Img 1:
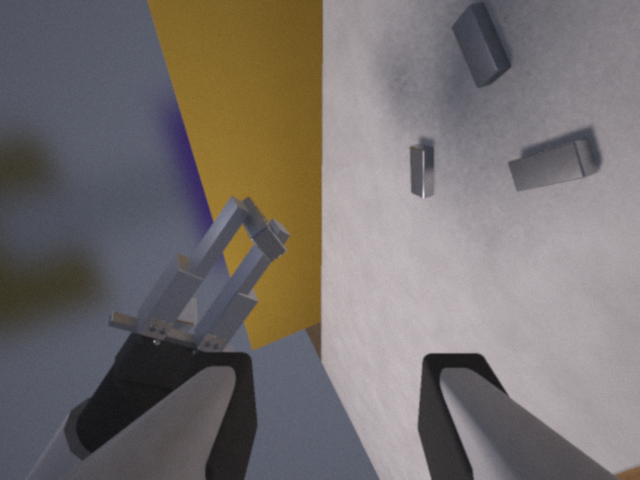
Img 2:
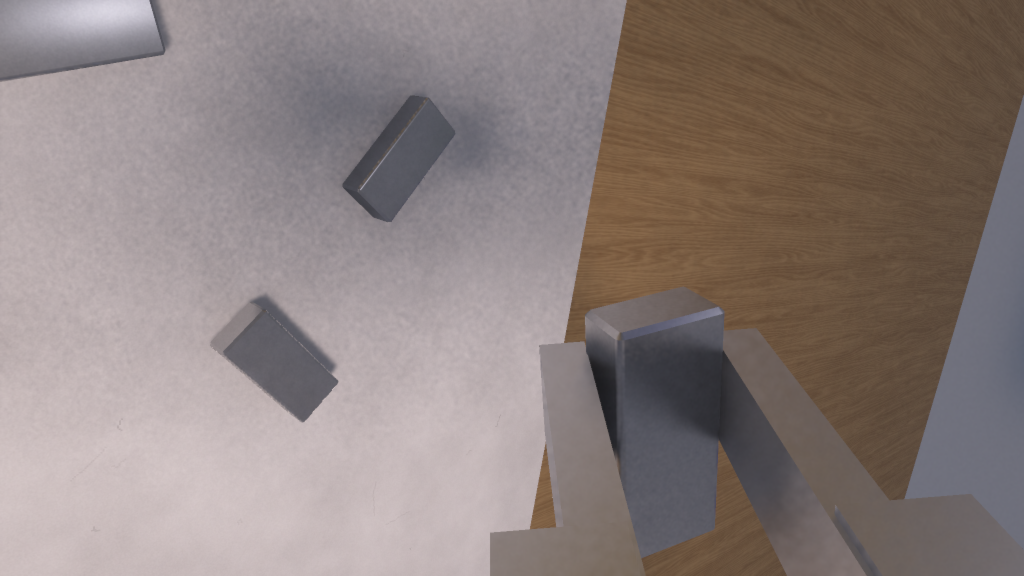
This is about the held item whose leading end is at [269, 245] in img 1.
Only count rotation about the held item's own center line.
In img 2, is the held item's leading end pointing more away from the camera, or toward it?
Away
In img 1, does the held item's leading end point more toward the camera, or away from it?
Toward
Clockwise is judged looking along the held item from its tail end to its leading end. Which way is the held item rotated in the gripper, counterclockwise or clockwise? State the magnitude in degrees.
Counterclockwise, 21 degrees
